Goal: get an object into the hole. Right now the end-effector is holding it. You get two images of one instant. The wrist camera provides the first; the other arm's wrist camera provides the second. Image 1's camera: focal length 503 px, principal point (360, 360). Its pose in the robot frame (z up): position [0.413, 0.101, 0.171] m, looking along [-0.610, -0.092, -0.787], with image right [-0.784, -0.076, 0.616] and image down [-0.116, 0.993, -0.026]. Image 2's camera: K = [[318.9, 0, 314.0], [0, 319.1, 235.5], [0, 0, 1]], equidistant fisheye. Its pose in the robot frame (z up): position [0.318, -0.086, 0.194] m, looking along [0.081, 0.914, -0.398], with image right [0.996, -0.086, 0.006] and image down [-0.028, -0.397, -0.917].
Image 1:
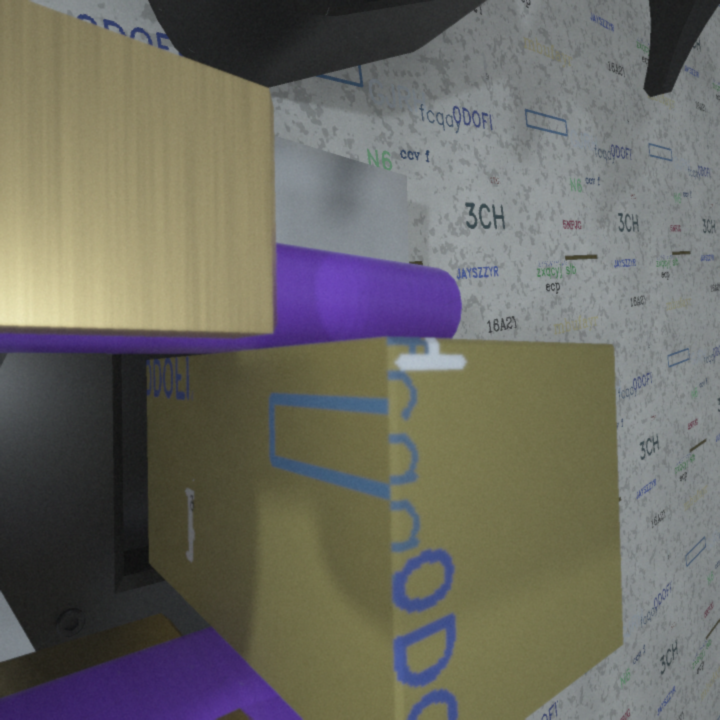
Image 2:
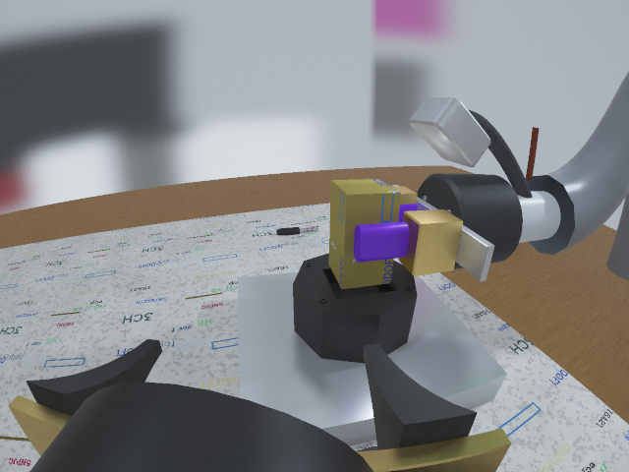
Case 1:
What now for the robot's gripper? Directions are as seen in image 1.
It's lined up and straight, so guide it straight in.
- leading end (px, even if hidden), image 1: (240, 449)
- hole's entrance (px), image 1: (235, 448)
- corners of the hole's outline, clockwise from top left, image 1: (124, 345), (318, 347), (322, 529), (126, 579)
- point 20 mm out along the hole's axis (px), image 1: (283, 461)
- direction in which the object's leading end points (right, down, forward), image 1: [-0.62, 0.03, 0.79]
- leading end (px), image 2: (358, 273)
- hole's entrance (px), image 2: (357, 277)
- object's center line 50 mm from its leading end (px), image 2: (363, 208)
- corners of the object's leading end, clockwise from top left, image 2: (329, 265), (371, 260), (389, 283), (342, 289)
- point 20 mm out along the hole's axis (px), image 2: (359, 253)
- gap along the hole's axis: 3.2 mm
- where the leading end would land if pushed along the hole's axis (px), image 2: (358, 277)
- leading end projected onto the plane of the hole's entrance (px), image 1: (234, 447)
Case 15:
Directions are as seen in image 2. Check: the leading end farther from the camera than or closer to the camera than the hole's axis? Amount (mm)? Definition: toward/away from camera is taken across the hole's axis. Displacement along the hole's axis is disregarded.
closer, 0.2 mm
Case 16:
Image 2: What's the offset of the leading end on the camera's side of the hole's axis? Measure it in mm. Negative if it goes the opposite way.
0.2
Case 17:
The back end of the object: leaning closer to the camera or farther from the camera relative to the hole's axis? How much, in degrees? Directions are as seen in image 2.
0 degrees
